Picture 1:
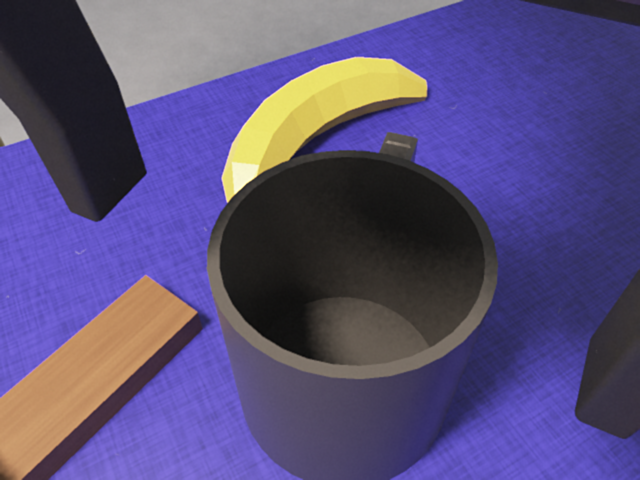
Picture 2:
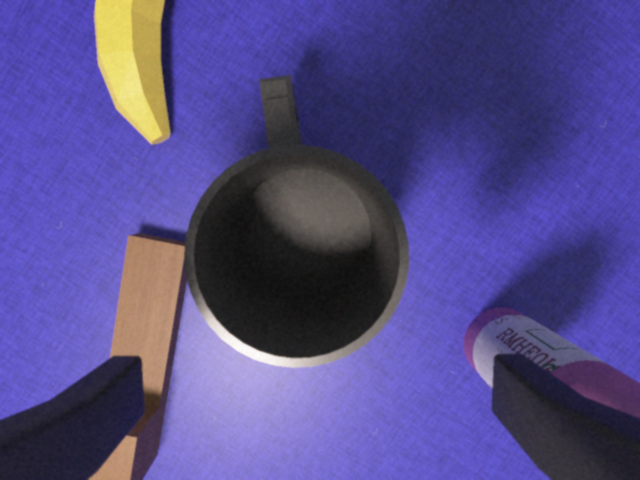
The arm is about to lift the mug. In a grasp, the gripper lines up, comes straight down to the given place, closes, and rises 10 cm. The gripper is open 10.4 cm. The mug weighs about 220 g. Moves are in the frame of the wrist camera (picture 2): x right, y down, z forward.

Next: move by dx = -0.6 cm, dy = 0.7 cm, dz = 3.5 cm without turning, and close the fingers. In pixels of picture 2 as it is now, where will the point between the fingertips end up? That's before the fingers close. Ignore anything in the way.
(302, 371)

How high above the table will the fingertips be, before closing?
8.3 cm

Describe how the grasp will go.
It slips out as the fingers close.
